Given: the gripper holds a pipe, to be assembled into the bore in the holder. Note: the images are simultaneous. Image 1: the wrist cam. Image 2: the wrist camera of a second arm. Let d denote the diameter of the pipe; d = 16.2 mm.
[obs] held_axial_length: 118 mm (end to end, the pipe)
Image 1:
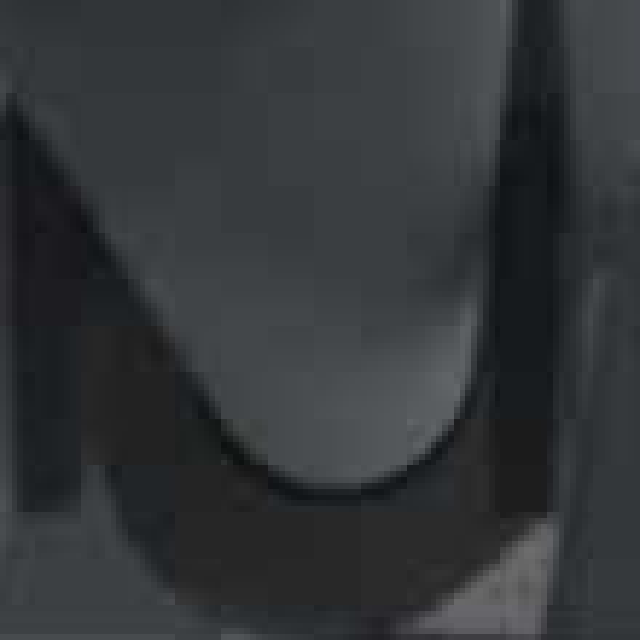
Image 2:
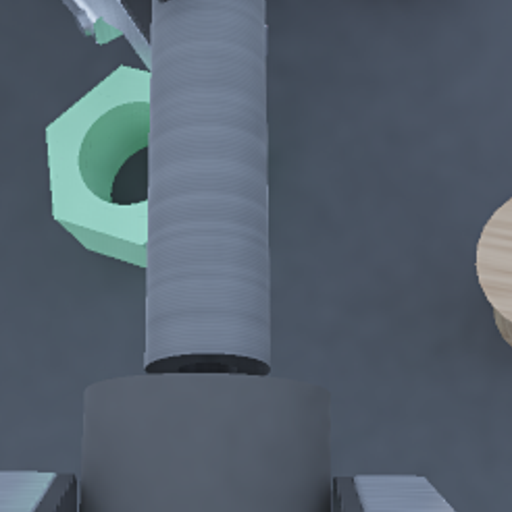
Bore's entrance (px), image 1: [335, 350]
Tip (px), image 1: [338, 345]
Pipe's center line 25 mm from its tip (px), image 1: [324, 285]
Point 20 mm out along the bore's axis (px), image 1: [351, 298]
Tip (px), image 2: [208, 370]
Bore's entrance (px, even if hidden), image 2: [208, 394]
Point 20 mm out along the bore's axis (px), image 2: [211, 246]
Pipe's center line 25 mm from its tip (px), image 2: [208, 192]
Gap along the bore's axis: 3.2 mm
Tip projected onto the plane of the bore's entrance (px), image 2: [207, 394]
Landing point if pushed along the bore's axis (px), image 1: [335, 352]

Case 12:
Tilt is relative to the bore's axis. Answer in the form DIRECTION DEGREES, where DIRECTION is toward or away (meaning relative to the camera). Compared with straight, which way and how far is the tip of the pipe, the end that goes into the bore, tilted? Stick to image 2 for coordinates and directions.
toward 4.2

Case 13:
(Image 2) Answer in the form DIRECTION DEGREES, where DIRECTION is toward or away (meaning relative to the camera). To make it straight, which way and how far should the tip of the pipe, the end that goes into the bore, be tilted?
away 4.2

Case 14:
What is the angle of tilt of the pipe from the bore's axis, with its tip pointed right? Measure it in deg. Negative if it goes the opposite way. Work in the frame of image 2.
1.1

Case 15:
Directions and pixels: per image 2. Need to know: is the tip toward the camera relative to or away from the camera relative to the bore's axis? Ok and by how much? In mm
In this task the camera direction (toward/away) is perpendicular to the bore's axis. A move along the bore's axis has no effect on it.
0.0 mm

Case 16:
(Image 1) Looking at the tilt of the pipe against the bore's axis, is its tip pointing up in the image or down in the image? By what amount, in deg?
Up, 1.2°

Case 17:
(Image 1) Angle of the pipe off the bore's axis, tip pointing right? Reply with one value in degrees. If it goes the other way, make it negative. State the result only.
4.2

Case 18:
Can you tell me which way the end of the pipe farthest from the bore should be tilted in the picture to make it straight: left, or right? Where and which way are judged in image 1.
Right
